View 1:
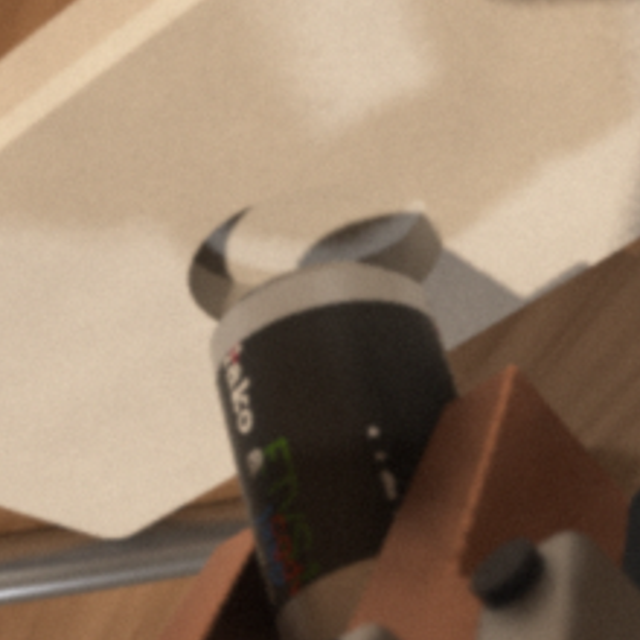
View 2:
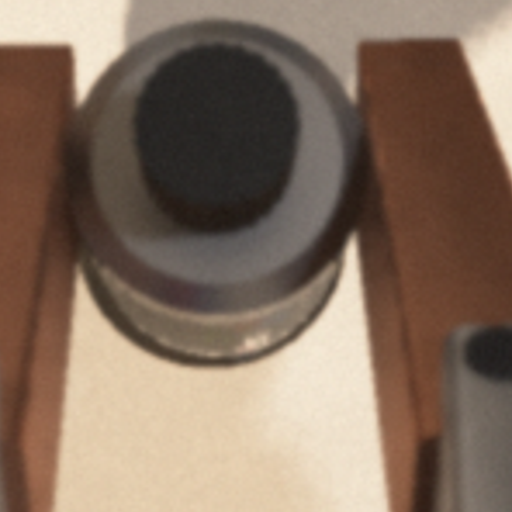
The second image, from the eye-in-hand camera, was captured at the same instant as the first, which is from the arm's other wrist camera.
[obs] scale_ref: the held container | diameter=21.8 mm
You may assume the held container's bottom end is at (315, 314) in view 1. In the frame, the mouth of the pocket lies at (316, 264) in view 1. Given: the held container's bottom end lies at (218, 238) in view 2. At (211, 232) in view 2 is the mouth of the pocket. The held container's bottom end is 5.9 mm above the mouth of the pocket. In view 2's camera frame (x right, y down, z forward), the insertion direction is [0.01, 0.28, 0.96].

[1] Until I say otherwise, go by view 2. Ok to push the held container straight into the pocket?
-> Yes. It's lined up and straight, so push it straight in.
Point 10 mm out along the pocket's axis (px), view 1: (338, 352)
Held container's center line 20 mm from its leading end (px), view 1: (369, 503)
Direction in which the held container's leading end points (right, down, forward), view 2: [0.01, 0.31, 0.95]
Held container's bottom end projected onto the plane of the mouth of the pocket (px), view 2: (217, 246)
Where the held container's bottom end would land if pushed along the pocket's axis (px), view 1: (303, 263)
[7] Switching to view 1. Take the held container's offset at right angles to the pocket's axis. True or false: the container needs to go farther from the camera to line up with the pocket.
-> True
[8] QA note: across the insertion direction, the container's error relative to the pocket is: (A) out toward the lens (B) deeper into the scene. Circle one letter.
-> A
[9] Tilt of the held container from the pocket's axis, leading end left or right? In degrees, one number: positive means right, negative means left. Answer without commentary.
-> -1
